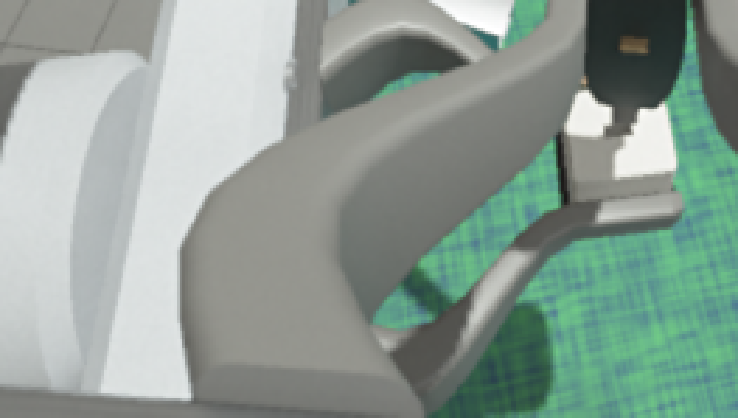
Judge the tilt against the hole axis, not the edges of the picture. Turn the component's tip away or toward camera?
toward
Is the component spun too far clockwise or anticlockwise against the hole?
clockwise
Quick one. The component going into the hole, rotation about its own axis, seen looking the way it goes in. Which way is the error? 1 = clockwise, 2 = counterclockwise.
1
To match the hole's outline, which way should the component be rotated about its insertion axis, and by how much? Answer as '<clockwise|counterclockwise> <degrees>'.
counterclockwise 12.6
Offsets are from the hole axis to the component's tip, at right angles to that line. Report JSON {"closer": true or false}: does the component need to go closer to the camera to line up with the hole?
{"closer": false}
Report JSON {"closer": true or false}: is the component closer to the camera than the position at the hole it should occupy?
{"closer": true}
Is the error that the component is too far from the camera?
No
